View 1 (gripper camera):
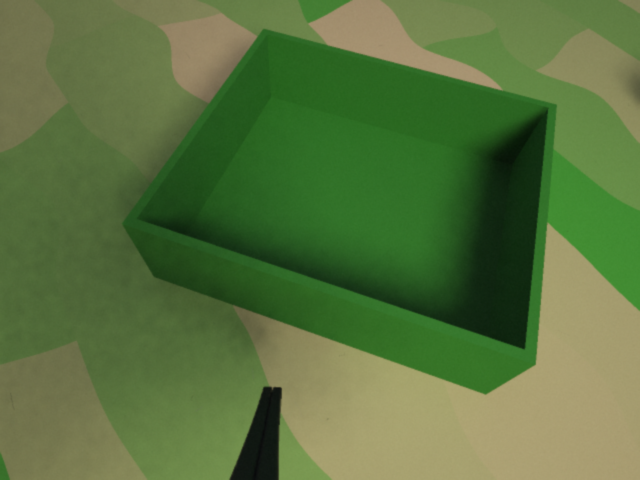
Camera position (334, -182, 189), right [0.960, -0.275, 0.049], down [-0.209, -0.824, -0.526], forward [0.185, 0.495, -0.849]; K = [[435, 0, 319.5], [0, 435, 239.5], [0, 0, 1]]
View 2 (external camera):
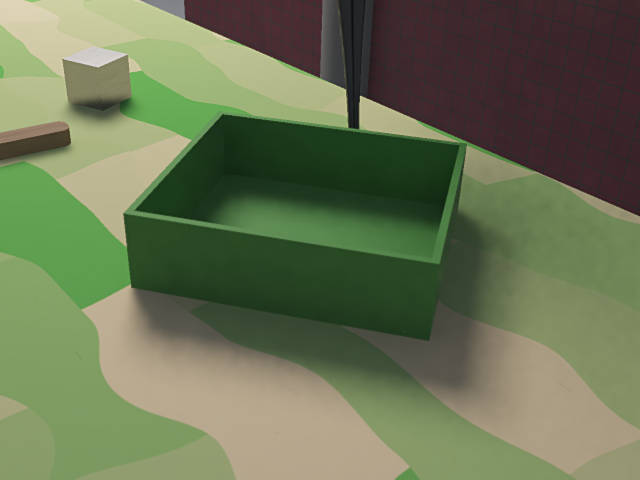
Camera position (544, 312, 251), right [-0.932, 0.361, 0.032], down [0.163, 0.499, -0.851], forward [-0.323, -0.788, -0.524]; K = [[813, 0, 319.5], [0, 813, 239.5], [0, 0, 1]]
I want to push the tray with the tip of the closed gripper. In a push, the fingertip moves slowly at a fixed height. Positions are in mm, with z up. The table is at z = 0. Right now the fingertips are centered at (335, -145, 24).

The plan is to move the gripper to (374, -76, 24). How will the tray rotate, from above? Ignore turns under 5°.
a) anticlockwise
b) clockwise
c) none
b

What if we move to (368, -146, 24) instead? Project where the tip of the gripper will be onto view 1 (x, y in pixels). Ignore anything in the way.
(357, 370)
